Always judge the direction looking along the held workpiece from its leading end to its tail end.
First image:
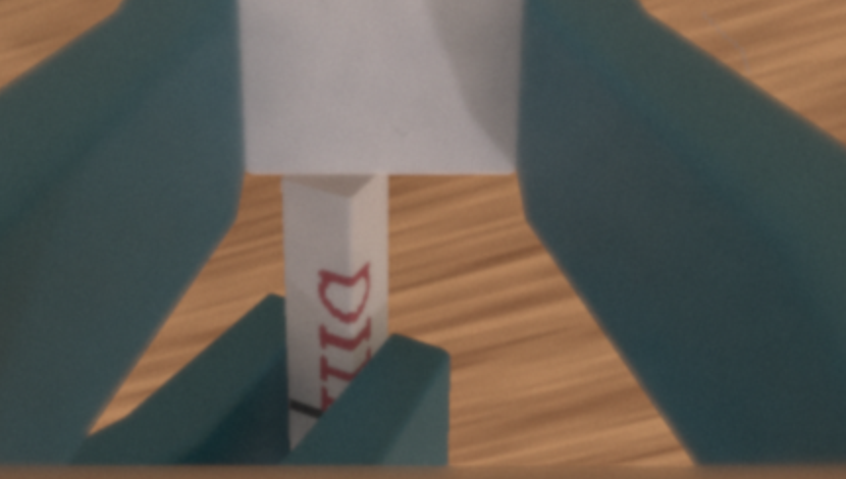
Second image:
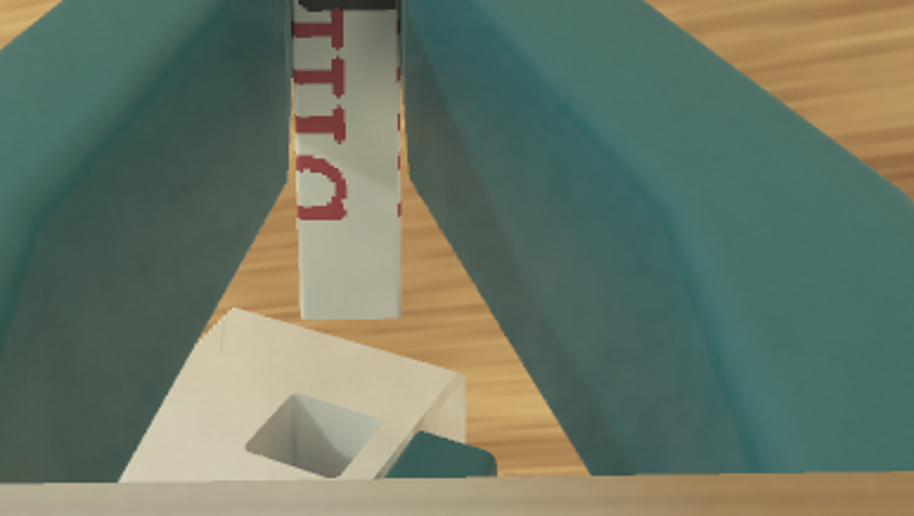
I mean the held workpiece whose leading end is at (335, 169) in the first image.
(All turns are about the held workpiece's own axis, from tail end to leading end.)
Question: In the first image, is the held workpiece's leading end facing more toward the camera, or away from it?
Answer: Toward
